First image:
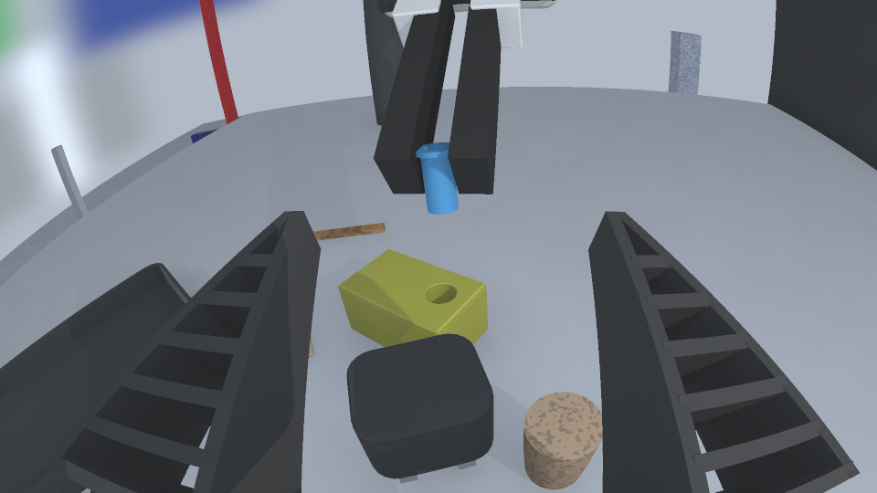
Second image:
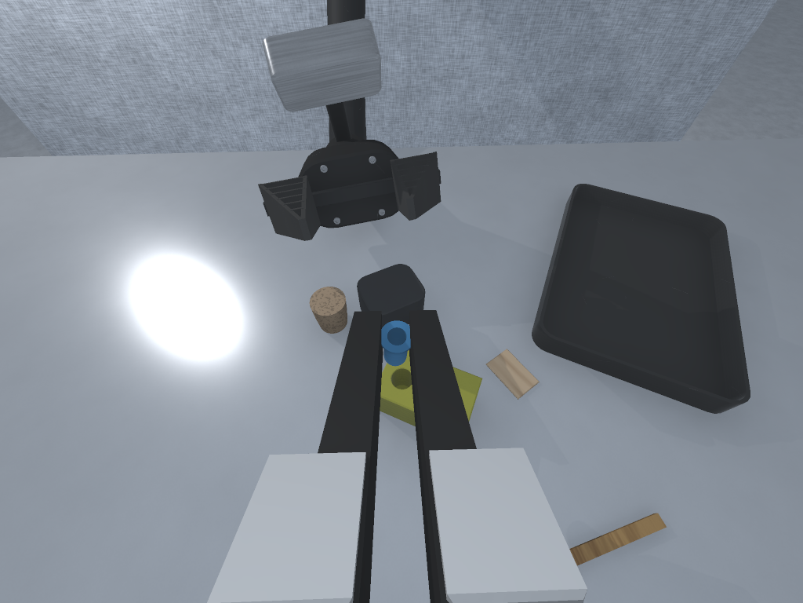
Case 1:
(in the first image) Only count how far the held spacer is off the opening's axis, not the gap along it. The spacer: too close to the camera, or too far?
Too far
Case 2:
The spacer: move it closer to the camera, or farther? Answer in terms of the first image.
Closer
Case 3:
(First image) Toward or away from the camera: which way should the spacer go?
Toward the camera
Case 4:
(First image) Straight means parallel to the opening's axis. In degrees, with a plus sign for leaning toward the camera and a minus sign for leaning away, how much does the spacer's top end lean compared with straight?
-7°
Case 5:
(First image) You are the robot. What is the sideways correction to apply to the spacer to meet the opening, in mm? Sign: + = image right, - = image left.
-5 mm
